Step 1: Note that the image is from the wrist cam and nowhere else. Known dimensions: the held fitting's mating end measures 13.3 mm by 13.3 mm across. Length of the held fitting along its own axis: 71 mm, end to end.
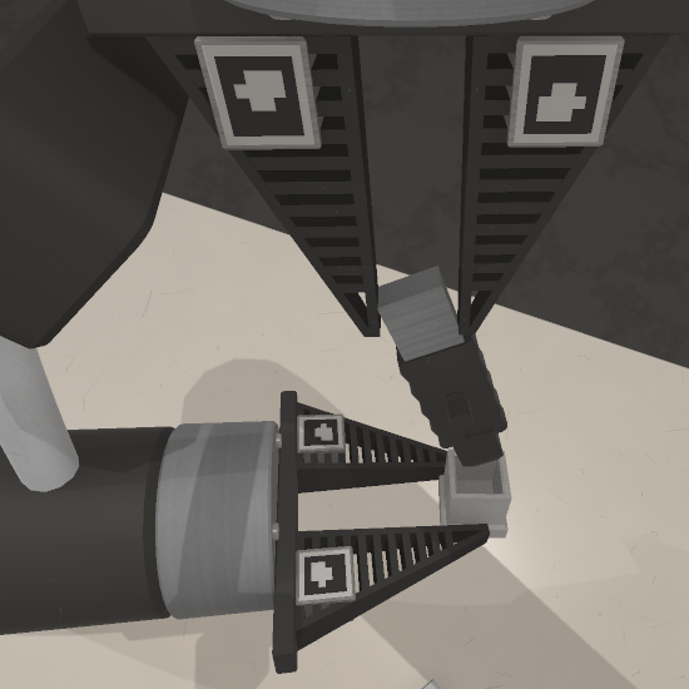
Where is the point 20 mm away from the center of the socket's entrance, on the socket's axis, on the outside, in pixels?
(487, 435)
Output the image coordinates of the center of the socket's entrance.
(478, 473)
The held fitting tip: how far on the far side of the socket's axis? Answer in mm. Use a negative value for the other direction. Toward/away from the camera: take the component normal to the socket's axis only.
1.6
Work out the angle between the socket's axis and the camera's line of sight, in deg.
37
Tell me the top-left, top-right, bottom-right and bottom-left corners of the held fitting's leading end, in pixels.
(469, 447), (493, 440), (498, 459), (473, 466)
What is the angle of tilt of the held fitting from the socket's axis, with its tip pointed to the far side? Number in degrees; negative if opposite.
8
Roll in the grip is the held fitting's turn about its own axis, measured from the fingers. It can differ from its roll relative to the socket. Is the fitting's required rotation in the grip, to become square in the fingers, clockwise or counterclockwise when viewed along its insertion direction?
Clockwise
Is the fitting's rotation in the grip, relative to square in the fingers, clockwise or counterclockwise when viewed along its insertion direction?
Counterclockwise
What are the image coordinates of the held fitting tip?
(483, 453)
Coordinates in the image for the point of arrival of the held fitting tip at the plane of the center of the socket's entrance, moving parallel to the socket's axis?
(480, 469)
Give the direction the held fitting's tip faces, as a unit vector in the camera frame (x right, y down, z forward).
[0.31, 0.62, 0.72]
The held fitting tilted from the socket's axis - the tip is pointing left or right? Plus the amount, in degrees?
21° right
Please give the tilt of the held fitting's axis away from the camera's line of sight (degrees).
37
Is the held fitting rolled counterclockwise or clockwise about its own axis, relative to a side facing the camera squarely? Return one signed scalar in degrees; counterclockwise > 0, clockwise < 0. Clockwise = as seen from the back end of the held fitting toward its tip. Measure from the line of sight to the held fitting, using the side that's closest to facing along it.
-10
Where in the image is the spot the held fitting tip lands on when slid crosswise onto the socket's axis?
(482, 456)
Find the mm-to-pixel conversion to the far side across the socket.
2.4
